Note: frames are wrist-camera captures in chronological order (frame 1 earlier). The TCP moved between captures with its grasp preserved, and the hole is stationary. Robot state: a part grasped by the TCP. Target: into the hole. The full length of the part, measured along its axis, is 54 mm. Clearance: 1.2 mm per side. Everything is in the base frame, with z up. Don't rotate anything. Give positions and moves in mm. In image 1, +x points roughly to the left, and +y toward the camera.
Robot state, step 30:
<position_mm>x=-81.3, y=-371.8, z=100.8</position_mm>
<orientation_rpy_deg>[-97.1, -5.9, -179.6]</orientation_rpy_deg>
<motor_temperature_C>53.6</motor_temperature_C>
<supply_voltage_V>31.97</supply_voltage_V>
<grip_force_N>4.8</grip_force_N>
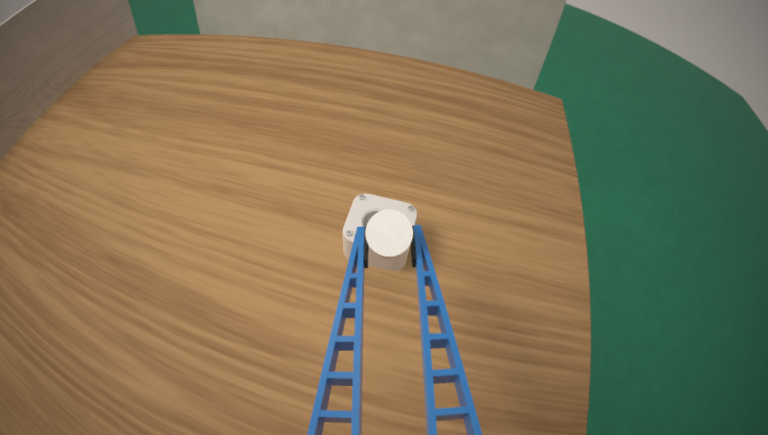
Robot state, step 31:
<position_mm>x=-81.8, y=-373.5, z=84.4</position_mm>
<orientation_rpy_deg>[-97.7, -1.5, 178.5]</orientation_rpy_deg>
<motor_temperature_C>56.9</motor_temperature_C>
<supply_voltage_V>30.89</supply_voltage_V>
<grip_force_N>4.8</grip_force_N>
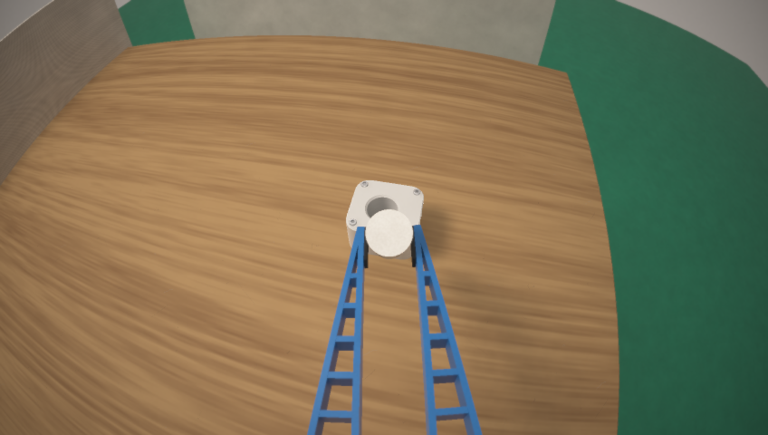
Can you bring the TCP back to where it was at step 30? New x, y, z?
x=-81.3, y=-371.8, z=100.8
